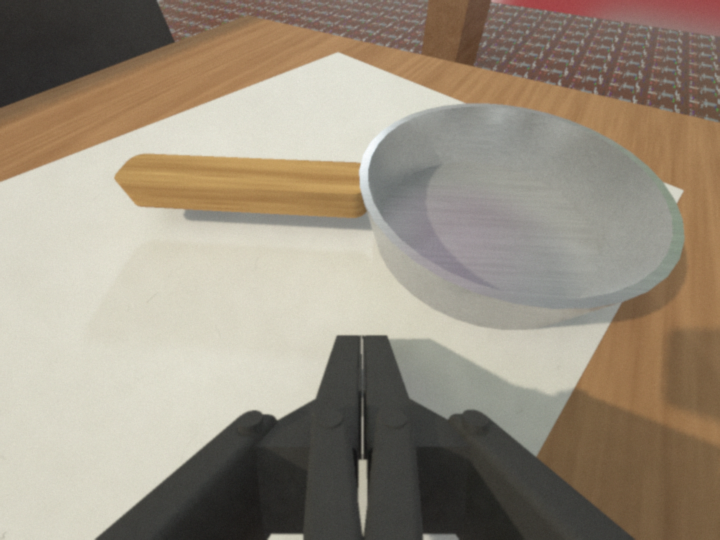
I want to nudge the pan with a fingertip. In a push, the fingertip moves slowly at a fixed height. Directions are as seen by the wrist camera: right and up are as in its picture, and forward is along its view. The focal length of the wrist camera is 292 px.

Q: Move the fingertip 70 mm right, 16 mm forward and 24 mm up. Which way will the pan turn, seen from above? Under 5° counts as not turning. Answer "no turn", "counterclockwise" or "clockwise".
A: counterclockwise

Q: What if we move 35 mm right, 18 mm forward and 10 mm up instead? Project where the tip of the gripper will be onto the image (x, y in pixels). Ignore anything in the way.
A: (447, 324)
